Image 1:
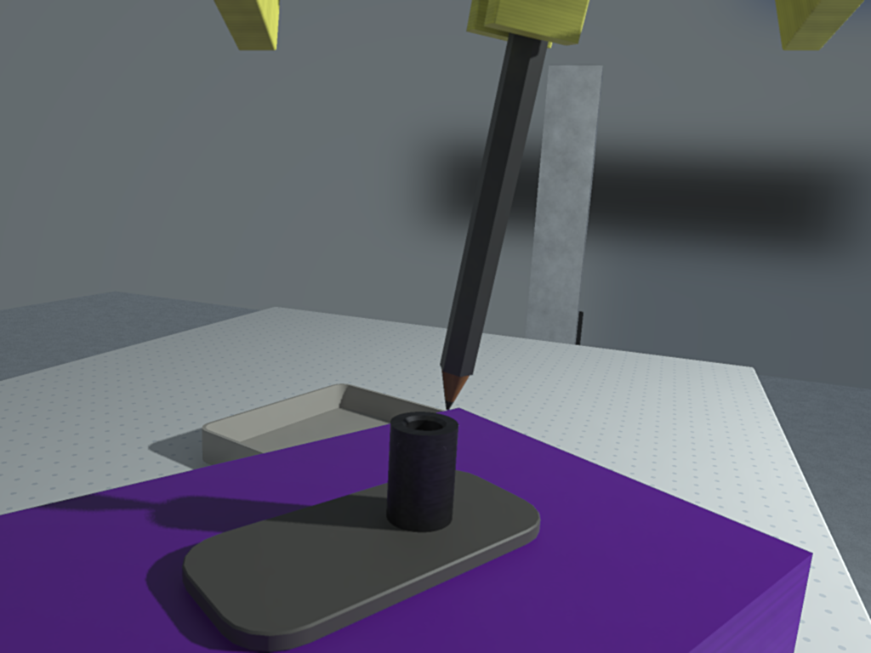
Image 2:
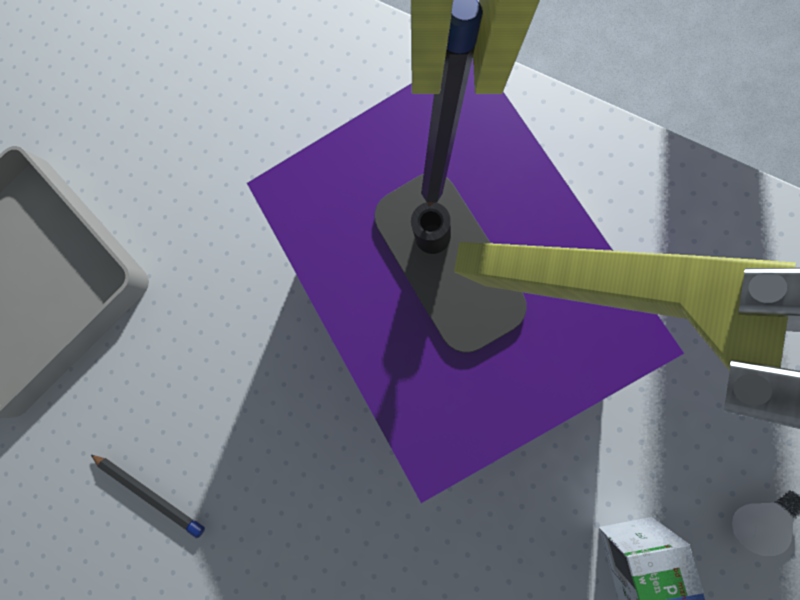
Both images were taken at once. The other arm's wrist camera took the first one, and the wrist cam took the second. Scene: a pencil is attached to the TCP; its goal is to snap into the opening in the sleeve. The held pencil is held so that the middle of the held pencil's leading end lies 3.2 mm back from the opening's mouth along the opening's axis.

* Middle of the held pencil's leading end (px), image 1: (447, 409)
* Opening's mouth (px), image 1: (424, 422)
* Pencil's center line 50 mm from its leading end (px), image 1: (493, 198)
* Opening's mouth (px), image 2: (430, 220)
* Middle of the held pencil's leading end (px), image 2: (429, 205)
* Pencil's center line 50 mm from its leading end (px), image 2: (442, 132)
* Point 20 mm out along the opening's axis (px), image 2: (428, 204)
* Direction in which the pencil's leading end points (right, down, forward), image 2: [0.00, 0.25, 0.97]
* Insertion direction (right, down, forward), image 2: [0.12, 0.14, 0.98]
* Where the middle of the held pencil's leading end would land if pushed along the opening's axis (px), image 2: (430, 208)
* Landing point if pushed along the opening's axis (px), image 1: (446, 422)

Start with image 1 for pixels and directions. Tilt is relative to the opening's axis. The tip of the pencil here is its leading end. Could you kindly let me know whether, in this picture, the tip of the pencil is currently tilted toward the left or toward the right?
The tip is tilted toward the left.

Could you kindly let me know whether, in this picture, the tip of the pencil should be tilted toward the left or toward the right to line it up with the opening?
The tip should be tilted toward the right.

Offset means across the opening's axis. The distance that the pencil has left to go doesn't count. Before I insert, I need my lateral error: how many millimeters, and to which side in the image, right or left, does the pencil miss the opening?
5 mm, right

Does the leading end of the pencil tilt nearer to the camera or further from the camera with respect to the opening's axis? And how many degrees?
Further, 5.6°

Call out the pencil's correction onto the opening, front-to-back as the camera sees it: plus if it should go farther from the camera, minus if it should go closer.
-1 mm

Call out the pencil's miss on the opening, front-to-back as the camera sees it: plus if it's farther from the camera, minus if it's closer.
+1 mm

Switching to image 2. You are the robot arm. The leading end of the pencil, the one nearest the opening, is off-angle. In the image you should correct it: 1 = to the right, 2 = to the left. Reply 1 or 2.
1

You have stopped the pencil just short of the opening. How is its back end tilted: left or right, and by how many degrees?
Right, 7.9°
